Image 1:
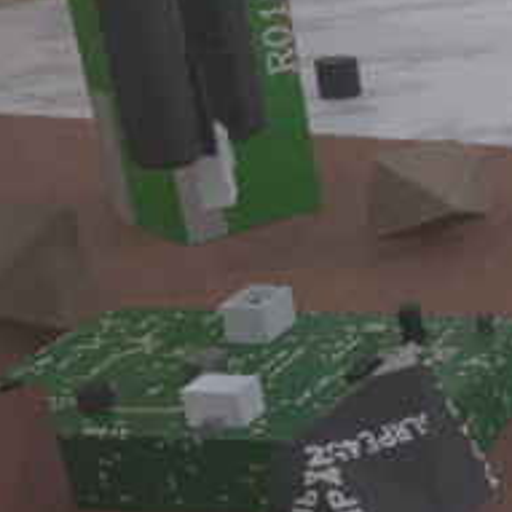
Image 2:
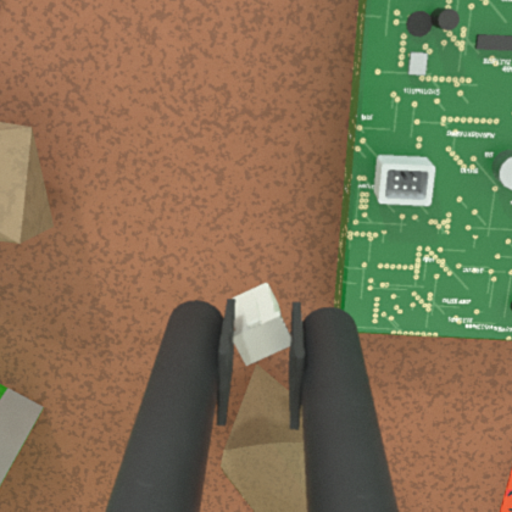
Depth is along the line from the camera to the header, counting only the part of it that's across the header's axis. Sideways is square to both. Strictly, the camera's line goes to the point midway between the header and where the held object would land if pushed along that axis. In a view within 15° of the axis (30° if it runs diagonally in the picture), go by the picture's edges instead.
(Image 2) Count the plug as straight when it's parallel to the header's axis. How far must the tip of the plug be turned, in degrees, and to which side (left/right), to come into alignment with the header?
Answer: 7 degrees, right
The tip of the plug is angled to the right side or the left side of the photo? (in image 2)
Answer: It is angled to the left side.
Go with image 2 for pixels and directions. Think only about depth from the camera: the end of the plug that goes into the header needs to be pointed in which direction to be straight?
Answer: Away from the camera
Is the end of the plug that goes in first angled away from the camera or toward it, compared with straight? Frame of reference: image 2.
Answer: toward
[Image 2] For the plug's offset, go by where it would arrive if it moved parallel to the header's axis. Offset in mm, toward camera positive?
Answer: -16.6 mm
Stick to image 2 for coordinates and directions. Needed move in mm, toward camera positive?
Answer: 16.6 mm
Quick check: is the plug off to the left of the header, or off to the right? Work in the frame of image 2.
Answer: It's off to the left.
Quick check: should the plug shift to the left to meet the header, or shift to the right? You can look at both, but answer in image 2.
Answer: It should shift to the right.
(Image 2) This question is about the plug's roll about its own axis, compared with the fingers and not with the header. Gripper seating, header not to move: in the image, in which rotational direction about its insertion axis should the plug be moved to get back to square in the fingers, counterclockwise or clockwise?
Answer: Clockwise
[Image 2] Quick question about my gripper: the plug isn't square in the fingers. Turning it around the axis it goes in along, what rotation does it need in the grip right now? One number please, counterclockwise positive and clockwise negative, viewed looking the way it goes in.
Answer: -27°
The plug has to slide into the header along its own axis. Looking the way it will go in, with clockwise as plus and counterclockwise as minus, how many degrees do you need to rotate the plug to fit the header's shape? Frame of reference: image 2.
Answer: +27°
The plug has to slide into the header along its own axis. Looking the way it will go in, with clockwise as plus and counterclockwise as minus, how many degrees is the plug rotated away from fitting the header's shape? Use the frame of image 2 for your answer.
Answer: -27°
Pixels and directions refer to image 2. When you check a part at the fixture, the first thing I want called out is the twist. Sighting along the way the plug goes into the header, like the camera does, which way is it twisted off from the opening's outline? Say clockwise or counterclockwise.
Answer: counterclockwise
